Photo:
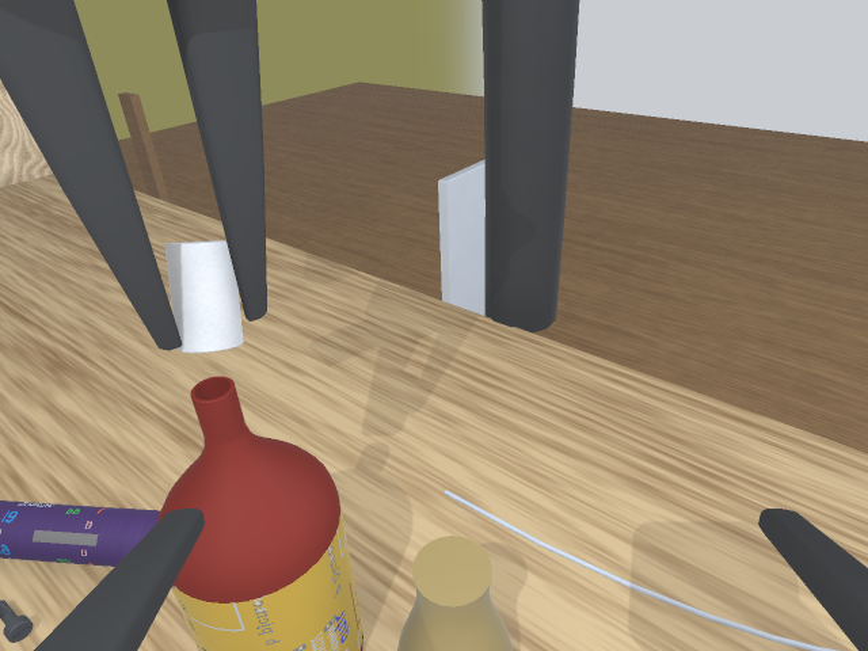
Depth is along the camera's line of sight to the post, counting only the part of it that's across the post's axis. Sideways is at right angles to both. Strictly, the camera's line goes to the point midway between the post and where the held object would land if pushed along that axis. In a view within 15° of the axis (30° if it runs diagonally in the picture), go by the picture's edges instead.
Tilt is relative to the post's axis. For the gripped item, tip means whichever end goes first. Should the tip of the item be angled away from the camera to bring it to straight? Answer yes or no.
yes
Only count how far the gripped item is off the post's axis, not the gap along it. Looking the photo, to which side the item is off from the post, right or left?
Right
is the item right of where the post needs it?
yes
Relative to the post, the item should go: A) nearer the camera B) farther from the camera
A
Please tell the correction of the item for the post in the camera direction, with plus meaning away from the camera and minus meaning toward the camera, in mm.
-6 mm
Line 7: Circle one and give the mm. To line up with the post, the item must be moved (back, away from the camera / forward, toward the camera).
Forward, toward the camera, 6 mm
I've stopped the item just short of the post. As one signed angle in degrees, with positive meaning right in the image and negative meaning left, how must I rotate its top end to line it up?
-9°
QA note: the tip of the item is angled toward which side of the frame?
Left
